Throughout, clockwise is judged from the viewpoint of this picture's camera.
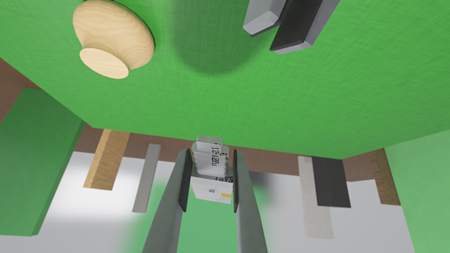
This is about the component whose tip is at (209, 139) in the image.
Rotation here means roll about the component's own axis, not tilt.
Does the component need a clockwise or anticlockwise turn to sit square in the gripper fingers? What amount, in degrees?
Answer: anticlockwise, 8.8°

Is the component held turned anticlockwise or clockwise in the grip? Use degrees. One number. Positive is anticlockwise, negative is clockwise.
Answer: -8.8
